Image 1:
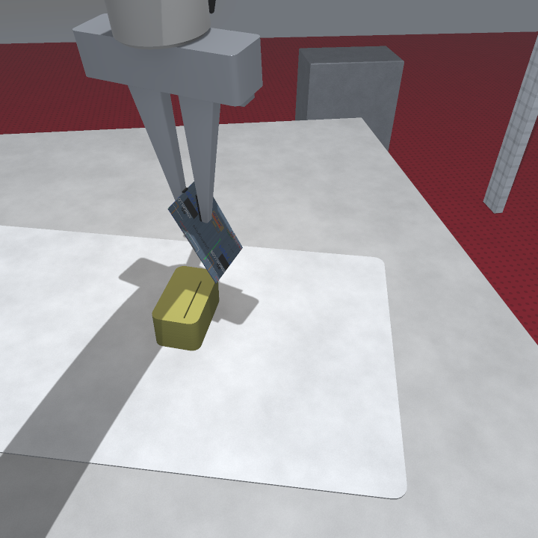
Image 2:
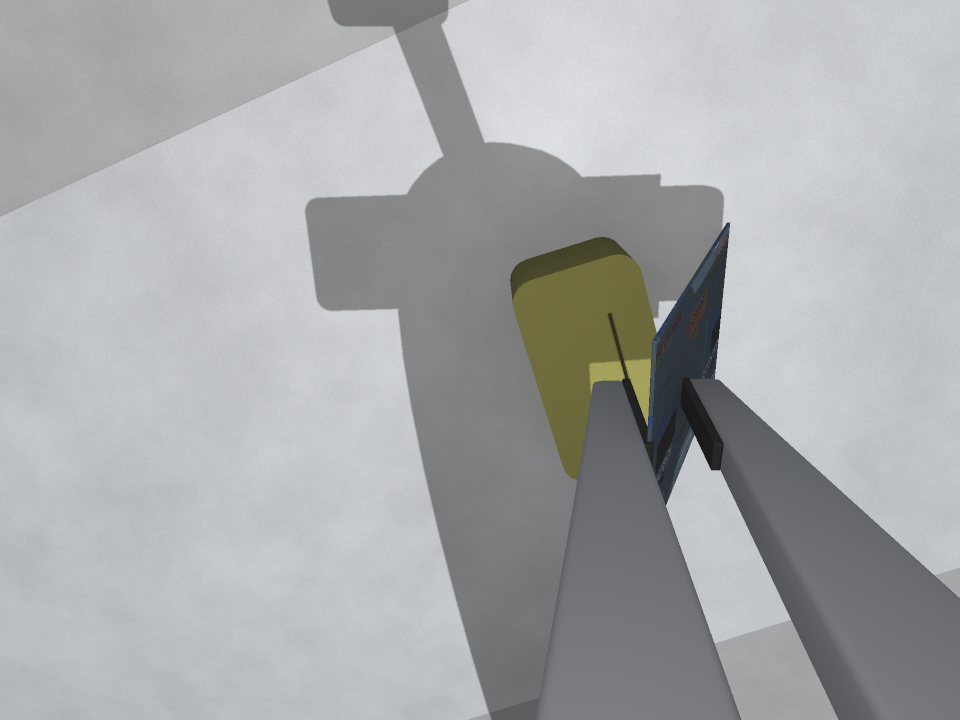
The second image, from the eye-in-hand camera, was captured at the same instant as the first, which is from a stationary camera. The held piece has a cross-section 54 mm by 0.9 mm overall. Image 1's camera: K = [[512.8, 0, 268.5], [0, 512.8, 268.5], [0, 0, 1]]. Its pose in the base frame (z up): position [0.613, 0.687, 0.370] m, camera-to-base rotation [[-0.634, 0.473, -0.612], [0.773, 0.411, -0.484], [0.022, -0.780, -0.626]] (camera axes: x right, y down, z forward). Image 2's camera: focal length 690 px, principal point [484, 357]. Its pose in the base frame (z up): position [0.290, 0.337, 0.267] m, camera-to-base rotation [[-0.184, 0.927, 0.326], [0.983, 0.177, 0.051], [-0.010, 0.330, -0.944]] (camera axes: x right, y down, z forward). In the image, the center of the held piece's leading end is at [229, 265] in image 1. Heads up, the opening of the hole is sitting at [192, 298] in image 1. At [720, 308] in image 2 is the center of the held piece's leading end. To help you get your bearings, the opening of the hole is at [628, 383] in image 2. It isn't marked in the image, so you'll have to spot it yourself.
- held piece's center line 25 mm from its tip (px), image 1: [217, 244]
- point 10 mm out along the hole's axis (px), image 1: [192, 290]
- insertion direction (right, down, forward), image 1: [-0.02, 0.78, 0.63]
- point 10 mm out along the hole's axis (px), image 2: [633, 394]
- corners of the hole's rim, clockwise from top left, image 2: [608, 317], [612, 316], [646, 445], [643, 446]
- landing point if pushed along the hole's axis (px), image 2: [696, 288]
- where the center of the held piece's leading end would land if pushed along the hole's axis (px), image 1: [230, 285]
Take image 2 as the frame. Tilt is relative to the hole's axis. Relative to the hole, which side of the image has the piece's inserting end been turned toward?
Right
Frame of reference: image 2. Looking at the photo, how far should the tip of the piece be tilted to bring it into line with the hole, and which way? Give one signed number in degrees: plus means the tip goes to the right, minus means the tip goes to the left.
-26°
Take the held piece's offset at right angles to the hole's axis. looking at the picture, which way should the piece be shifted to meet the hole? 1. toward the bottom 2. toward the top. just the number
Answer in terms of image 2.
1
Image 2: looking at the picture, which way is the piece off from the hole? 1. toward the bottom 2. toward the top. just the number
2
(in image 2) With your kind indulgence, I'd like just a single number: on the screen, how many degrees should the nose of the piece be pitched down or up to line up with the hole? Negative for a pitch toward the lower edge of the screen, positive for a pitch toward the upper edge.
-8°
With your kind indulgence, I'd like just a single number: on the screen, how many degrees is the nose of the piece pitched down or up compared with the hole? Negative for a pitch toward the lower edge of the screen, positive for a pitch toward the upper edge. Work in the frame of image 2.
+8°
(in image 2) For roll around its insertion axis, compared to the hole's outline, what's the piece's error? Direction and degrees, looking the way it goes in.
Clockwise 16°
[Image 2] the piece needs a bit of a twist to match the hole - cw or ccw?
ccw
